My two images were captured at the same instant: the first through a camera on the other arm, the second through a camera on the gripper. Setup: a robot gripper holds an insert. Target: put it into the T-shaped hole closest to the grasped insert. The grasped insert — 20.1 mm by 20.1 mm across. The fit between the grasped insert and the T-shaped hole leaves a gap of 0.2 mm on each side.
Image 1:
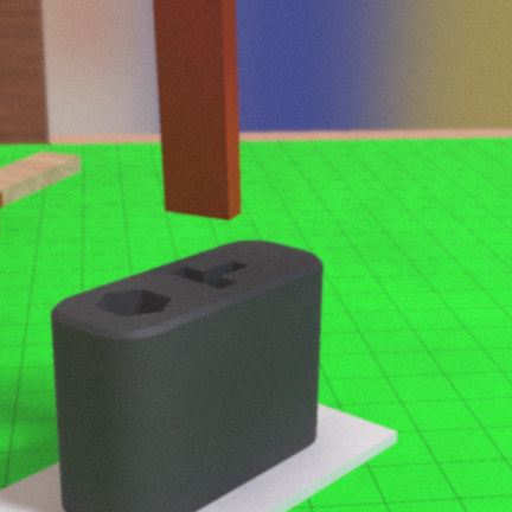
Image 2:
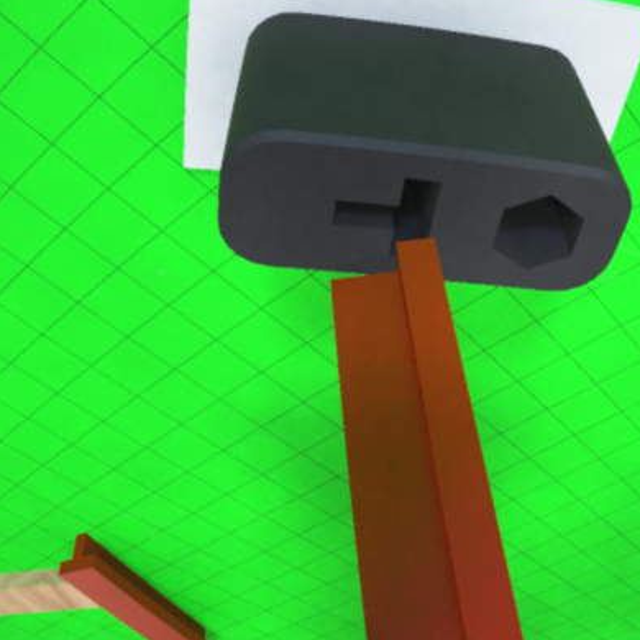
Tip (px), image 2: (383, 284)
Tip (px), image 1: (214, 205)
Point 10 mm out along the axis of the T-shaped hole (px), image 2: (385, 247)
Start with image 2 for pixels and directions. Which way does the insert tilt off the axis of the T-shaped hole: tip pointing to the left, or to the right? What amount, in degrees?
3° left
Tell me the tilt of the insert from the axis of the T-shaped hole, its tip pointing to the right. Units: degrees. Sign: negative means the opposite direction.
-3
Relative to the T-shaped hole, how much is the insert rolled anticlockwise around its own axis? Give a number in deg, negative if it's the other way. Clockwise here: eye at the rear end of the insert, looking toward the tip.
13
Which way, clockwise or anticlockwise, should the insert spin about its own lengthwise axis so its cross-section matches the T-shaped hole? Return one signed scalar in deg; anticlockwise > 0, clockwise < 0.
-13
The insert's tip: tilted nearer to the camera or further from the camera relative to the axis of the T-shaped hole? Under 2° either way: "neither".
neither
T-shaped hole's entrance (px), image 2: (383, 216)
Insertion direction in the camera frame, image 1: [-0.01, 0.93, 0.38]
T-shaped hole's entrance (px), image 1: (218, 271)
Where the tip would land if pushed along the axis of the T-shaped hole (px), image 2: (380, 223)
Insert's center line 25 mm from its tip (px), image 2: (398, 381)
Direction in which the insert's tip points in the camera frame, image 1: [0.02, 0.91, 0.42]
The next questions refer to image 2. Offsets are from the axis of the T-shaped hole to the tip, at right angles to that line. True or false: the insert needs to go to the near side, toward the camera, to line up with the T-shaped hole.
True
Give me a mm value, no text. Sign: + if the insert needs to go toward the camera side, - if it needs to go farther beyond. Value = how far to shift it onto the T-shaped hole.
1.7
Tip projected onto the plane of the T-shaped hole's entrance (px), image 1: (214, 270)
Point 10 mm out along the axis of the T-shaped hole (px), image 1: (218, 237)
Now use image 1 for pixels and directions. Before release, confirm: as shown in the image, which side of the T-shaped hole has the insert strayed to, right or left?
Left
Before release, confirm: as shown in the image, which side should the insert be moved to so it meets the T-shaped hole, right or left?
Right
